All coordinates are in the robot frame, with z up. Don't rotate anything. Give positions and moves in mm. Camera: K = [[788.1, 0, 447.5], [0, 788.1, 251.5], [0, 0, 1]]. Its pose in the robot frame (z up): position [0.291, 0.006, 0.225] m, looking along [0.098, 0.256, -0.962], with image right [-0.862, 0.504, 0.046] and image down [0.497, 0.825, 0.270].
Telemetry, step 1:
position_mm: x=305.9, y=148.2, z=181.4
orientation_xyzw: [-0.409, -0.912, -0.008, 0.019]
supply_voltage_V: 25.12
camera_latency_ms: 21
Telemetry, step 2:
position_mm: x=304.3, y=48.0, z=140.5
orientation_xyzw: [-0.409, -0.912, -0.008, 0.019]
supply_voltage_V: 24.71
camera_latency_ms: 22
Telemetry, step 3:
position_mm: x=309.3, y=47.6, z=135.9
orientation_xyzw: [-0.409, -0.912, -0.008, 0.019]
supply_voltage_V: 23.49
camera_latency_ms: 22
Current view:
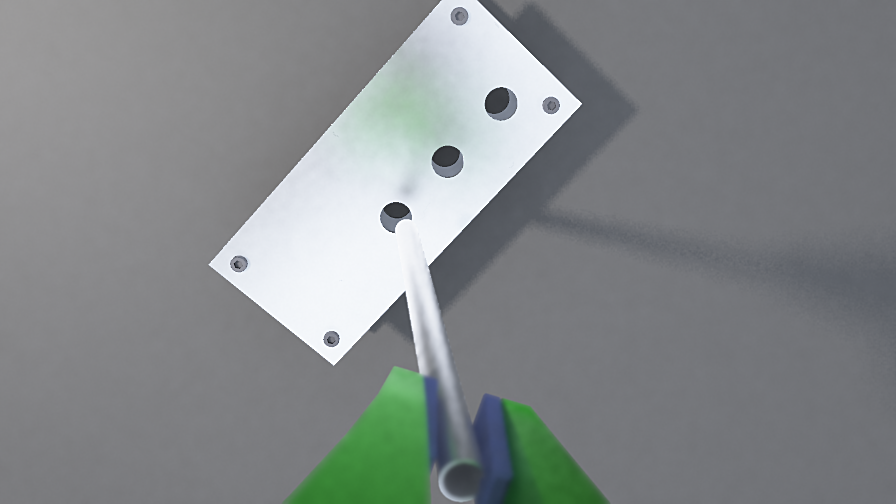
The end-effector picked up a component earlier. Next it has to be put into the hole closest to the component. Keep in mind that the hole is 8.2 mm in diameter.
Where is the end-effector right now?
x=309.3, y=47.6, z=135.9
